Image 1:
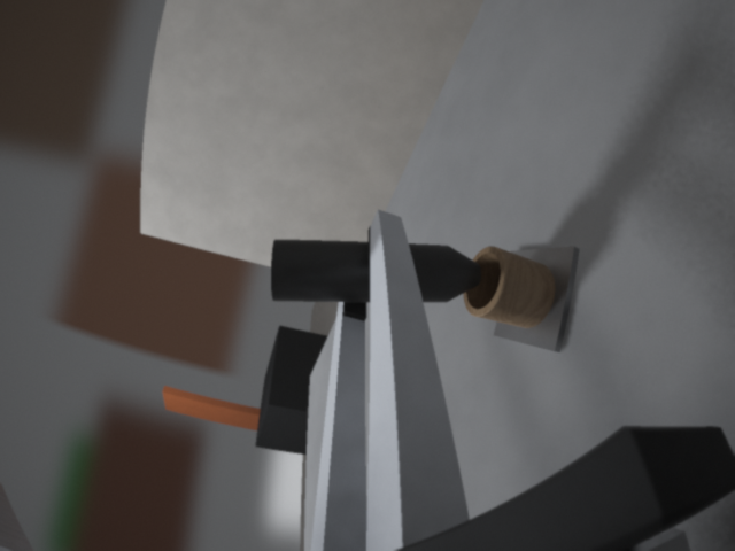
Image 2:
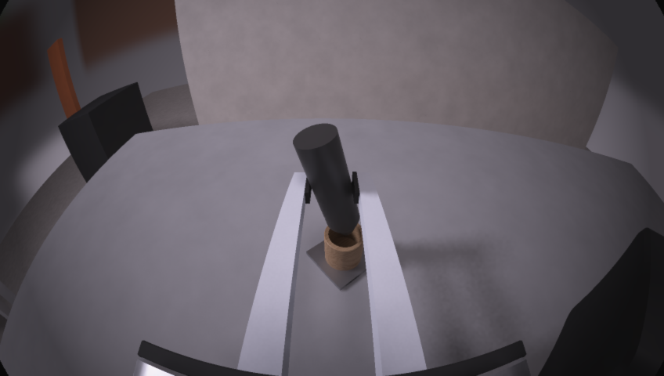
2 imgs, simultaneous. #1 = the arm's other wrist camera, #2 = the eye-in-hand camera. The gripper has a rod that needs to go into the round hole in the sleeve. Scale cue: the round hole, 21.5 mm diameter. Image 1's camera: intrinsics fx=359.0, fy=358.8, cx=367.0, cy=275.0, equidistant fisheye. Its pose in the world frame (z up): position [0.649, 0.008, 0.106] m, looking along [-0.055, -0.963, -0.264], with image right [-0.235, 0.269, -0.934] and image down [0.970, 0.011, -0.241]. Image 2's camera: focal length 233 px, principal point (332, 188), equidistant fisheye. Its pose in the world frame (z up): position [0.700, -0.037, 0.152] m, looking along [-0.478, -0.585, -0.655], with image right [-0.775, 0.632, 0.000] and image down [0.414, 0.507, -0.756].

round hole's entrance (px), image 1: (482, 280)
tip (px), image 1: (476, 274)
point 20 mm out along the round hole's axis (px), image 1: (436, 267)
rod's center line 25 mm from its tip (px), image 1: (411, 273)
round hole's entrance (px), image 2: (344, 233)
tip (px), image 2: (346, 229)
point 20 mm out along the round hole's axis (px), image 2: (346, 213)
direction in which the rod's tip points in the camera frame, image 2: [0.24, 0.70, 0.68]
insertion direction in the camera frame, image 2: [0.00, 0.76, 0.65]
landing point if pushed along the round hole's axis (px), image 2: (346, 233)
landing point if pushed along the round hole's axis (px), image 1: (483, 276)
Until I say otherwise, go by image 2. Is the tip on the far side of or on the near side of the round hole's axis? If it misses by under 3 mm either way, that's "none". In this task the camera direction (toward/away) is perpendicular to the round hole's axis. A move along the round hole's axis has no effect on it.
none
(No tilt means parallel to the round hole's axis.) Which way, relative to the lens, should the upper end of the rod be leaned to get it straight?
Away from the lens
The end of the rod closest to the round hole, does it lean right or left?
It leans right.
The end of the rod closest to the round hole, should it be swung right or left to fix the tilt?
It should be swung left.
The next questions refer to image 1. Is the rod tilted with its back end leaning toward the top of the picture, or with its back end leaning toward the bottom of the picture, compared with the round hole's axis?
down
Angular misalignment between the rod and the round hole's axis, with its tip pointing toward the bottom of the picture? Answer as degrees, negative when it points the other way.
-14
